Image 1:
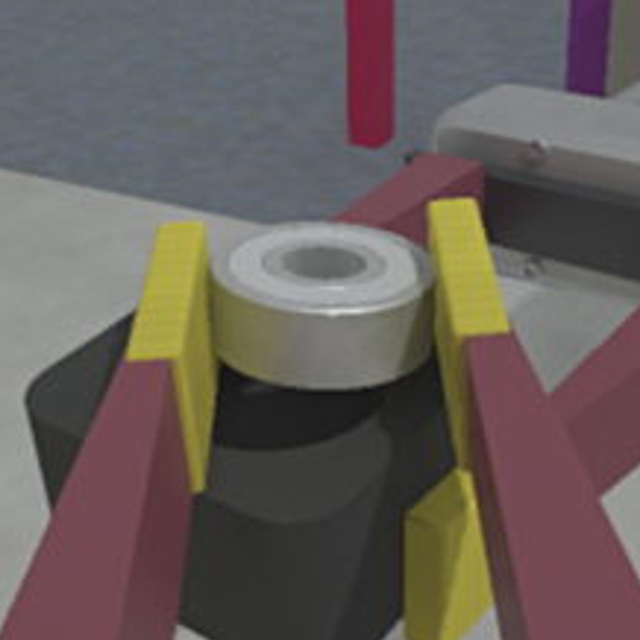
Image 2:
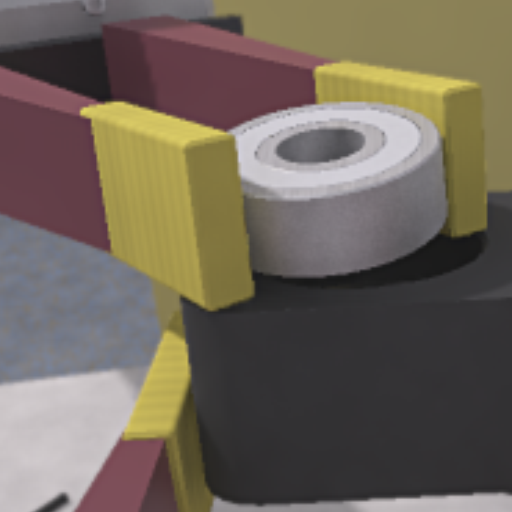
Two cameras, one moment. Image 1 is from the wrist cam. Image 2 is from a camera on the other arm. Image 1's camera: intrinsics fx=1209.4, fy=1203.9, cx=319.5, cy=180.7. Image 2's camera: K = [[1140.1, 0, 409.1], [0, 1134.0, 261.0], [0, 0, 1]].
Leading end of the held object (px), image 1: (320, 334)
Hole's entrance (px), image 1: (279, 375)
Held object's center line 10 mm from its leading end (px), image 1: (323, 263)
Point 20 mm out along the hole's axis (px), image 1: (263, 243)
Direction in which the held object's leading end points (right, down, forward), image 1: [-0.04, 0.95, 0.32]
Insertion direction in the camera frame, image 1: [0.09, 0.90, 0.43]
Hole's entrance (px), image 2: (368, 246)
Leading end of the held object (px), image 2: (331, 219)
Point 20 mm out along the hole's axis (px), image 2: (356, 96)
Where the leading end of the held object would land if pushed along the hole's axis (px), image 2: (334, 259)
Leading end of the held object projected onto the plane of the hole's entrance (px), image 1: (324, 368)

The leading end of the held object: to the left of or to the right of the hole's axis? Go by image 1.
Right

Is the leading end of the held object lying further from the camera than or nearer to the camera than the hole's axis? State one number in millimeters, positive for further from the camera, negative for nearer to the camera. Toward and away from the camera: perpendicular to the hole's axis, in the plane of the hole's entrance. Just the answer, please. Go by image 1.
0.6

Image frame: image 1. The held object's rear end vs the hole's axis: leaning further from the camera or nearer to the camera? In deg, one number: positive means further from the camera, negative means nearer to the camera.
6

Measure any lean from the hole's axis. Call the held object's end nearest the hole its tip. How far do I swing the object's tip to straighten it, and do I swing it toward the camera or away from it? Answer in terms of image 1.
6°, away from the camera

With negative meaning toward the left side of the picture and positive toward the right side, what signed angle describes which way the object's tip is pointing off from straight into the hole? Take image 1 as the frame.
-7°

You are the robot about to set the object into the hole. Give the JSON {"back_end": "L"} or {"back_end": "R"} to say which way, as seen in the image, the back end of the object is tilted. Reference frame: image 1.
{"back_end": "R"}
